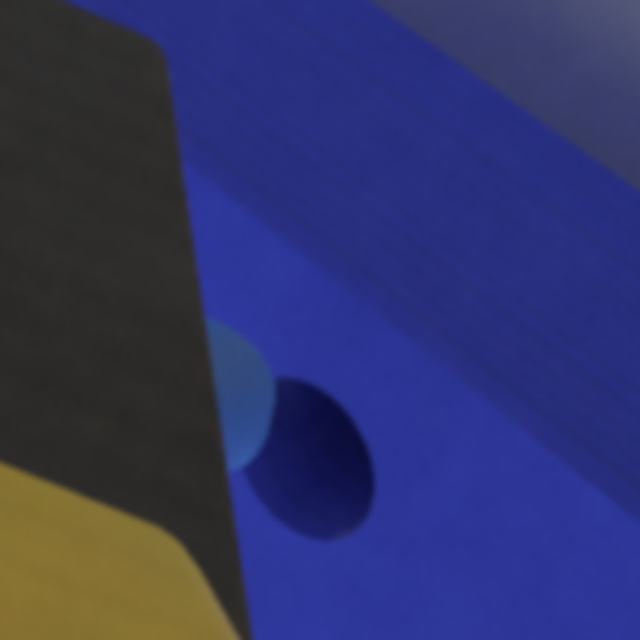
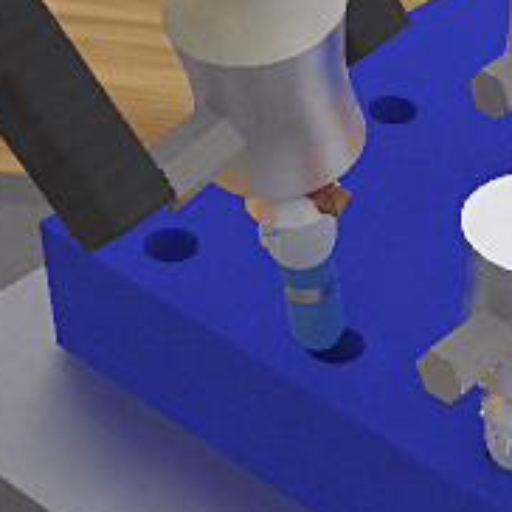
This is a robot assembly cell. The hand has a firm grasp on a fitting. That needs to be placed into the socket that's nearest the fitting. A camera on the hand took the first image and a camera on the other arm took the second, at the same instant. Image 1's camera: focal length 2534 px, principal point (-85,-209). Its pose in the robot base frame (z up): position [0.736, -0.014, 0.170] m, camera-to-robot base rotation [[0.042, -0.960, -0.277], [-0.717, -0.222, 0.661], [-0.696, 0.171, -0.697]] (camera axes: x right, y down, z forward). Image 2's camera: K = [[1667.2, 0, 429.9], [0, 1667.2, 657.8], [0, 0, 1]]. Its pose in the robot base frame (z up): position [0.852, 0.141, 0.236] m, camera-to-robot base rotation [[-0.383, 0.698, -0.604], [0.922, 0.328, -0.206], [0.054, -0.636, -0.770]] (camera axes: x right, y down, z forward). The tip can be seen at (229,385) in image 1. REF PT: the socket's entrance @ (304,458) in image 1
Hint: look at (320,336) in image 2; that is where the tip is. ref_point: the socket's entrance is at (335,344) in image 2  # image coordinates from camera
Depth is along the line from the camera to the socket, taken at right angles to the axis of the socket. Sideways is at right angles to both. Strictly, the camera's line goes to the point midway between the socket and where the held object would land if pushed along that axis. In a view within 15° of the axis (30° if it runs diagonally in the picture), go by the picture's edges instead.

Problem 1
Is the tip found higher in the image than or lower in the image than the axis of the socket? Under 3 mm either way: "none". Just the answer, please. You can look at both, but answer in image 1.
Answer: Higher
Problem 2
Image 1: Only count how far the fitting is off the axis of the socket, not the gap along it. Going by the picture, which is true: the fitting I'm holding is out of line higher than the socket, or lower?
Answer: higher
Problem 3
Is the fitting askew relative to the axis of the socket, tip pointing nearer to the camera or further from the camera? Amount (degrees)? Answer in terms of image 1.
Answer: 10° further
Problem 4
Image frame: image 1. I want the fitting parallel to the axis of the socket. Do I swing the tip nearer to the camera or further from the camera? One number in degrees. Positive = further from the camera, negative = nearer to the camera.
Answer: -10
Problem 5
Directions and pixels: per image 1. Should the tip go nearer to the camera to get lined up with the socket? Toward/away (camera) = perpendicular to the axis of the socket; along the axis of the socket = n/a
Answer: No
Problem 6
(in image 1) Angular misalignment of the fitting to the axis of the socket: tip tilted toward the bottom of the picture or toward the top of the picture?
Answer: Down
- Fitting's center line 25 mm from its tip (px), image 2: (296,215)
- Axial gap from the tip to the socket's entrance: 7.1 mm
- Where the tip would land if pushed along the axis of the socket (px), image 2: (320,371)
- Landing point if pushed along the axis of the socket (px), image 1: (306,342)
